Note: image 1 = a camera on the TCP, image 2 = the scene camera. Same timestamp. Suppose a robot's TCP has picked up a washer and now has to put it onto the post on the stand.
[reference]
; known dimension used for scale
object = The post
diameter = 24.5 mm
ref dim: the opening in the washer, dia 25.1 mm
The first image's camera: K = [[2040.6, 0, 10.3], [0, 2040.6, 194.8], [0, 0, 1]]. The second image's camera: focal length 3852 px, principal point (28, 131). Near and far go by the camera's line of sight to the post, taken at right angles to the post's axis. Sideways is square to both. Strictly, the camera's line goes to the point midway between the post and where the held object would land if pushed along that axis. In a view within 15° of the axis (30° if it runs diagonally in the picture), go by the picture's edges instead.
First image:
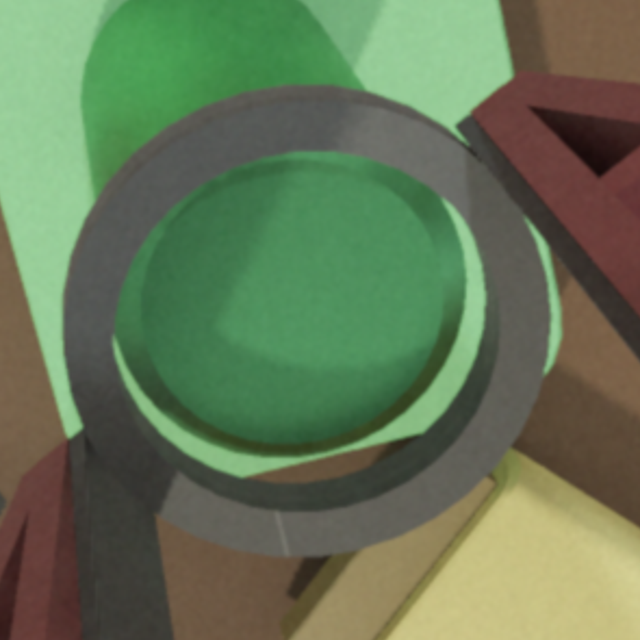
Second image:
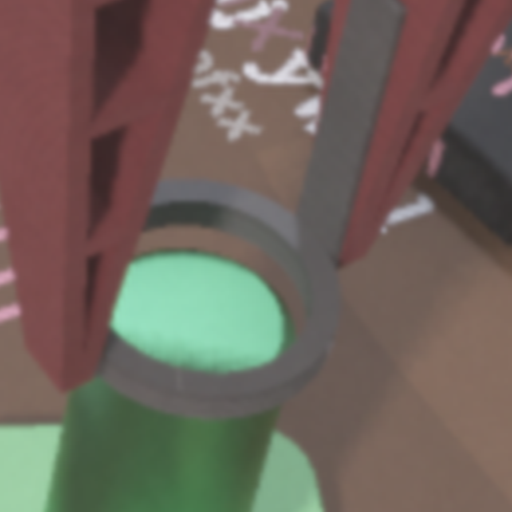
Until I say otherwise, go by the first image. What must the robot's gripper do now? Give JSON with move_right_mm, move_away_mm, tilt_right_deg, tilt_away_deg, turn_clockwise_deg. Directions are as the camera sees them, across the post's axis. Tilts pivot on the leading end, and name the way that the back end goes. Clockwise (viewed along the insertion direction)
{"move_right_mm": -0.1, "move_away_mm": 0.0, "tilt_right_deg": 0, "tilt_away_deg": 0, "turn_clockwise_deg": 0}
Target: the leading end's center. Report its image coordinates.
(297, 312)
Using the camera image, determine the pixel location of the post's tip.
(292, 304)
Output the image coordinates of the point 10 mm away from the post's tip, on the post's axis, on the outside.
(313, 359)
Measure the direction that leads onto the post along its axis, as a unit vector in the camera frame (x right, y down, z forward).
[0.00, -0.30, 0.96]
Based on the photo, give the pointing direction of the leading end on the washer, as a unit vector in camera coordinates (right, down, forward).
[0.00, -0.30, 0.96]
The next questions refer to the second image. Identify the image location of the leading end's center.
(197, 310)
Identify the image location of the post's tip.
(193, 318)
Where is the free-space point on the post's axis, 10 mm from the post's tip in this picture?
(207, 262)
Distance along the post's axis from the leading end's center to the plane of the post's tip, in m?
0.0015 m
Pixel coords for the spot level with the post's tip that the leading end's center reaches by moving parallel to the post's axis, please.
(194, 318)
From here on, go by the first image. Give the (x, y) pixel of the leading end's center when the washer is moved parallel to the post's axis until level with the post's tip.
(294, 304)
